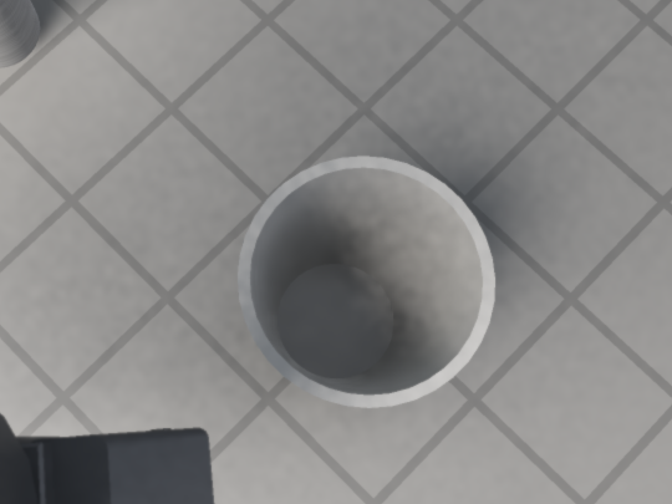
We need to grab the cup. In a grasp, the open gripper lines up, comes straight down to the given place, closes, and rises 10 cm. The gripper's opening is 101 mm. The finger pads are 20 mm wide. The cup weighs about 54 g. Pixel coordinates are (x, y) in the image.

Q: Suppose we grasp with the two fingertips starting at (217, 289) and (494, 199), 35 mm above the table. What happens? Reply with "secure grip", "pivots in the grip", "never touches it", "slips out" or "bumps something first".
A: secure grip
